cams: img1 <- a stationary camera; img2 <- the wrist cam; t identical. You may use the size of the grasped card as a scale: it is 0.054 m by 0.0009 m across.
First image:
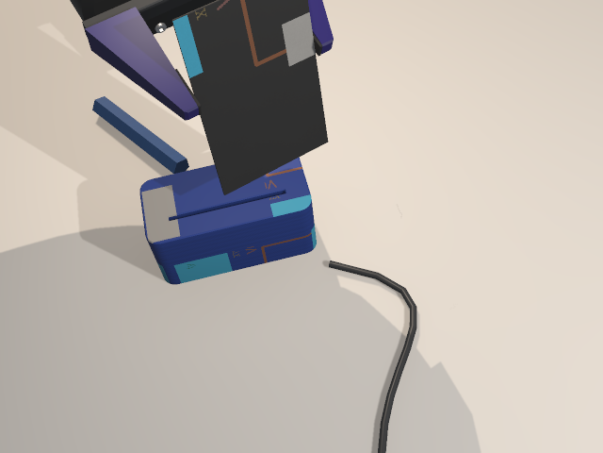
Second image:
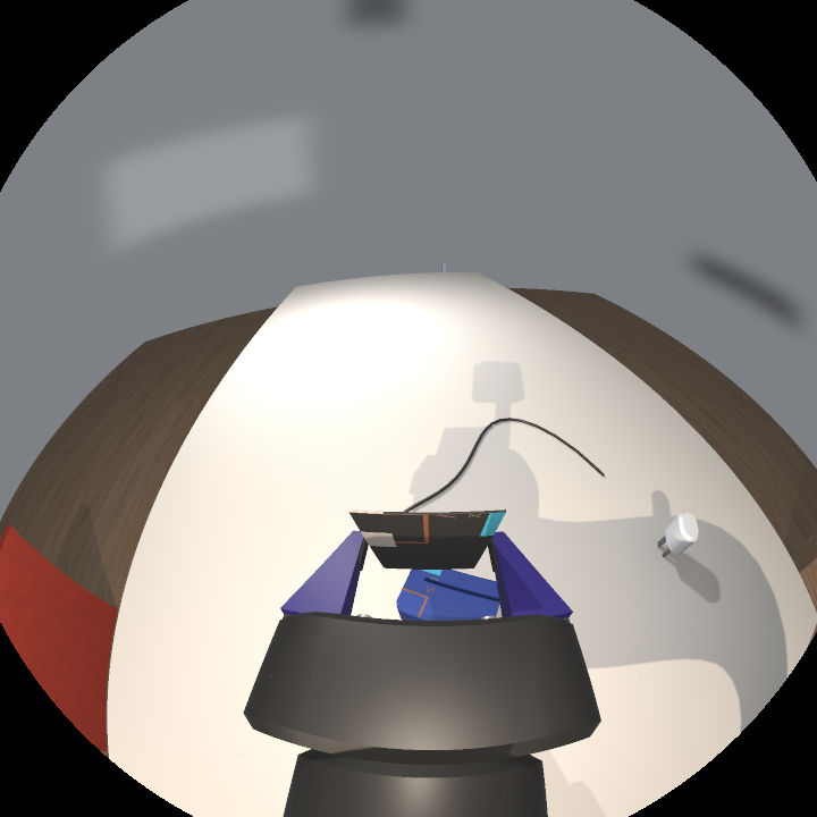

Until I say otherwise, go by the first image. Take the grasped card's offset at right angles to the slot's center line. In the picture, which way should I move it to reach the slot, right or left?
left

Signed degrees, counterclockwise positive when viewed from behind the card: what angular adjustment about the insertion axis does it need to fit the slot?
-19

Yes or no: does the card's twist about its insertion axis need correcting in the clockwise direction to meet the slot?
Yes

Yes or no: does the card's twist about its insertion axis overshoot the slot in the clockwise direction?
No

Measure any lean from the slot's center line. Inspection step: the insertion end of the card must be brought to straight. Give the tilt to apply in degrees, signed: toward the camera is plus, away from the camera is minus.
-8°

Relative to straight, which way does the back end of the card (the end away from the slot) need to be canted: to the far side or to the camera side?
Camera side

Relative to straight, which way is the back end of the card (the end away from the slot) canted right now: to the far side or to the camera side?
Far side

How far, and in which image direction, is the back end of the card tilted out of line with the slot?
2° to the left

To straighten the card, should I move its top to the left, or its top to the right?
Top to the right
